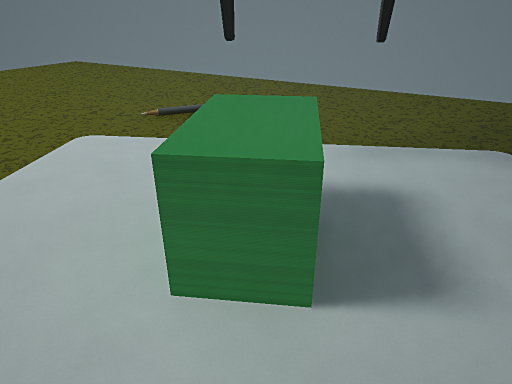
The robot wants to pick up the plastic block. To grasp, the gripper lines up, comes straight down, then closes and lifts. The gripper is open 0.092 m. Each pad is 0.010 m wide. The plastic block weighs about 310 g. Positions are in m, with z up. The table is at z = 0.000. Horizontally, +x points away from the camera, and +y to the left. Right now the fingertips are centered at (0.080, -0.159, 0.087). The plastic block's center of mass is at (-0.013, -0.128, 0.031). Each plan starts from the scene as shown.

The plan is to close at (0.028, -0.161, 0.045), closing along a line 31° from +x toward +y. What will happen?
It slips out as the fingers close.

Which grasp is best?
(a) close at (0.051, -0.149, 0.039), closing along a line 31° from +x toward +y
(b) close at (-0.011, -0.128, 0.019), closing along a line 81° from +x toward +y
(b)

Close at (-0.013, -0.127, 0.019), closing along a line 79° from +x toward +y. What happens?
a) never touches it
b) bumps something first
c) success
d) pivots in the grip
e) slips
c

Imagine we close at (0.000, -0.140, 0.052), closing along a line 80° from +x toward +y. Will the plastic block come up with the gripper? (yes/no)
yes

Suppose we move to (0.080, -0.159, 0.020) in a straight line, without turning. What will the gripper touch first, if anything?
Nothing

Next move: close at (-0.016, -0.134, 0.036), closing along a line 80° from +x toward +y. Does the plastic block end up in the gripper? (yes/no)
yes

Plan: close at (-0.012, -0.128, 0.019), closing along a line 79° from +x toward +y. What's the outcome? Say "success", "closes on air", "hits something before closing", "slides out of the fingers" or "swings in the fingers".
success

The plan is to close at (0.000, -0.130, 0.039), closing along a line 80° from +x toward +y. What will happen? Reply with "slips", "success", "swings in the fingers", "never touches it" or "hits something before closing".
success

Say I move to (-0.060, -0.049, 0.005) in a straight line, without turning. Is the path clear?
No.
